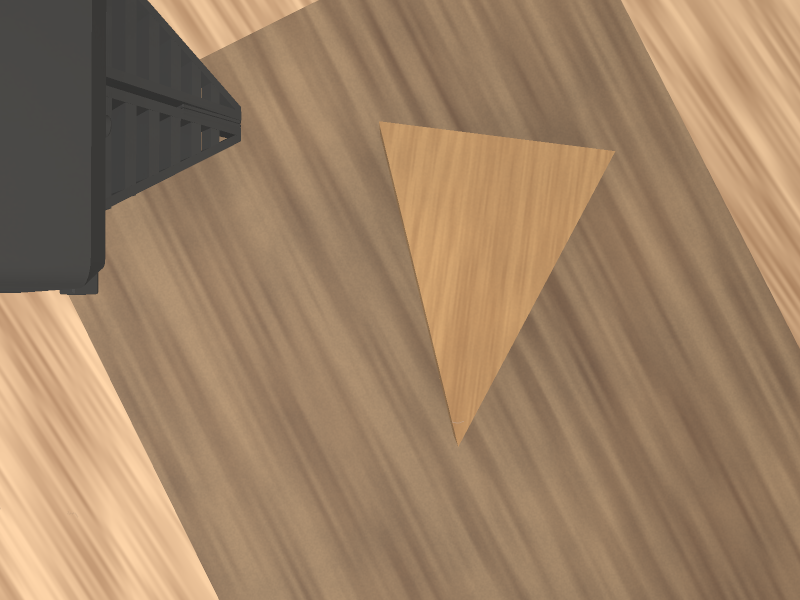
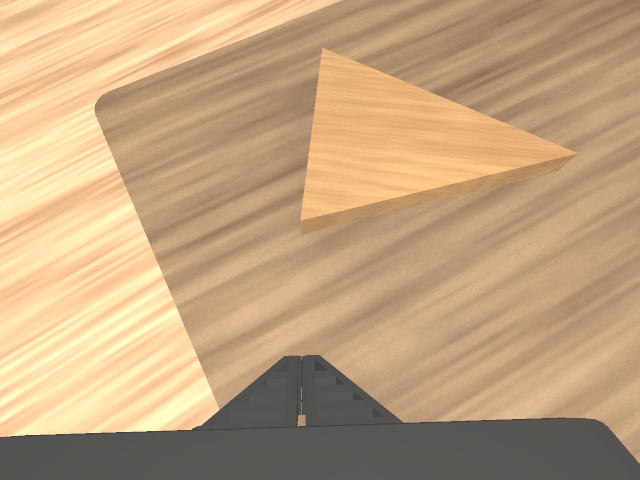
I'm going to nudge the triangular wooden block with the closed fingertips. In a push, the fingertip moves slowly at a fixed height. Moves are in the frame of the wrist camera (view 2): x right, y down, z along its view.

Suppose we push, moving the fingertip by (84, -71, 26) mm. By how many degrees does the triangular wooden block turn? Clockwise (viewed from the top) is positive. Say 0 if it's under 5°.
-10
